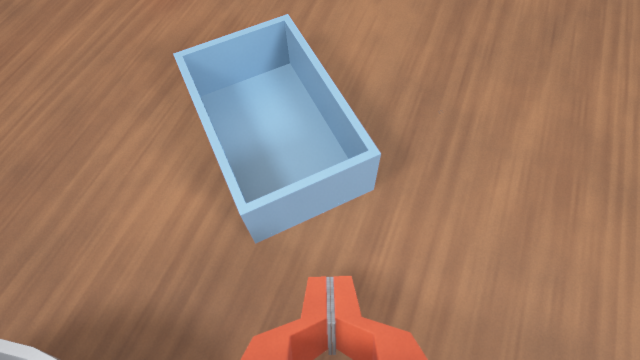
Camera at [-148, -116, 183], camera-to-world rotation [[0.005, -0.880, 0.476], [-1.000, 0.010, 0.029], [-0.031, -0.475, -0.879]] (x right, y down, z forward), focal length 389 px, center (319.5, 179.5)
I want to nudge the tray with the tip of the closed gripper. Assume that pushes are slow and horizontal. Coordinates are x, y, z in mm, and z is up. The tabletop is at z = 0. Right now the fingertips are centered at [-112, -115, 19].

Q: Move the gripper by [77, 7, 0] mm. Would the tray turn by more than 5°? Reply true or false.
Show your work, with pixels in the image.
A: The push goes from [330, 291] to [315, 138].
In the image, it goes mostly up.
The center of mass is at [273, 126]. Projected to the push's height, it's at [272, 119].
The push's line passes right of the center of mass.
Pushing up, right of the center of mass, turns it counterclockwise.
Answer: true

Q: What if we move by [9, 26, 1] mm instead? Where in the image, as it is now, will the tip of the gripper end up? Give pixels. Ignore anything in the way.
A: [268, 269]
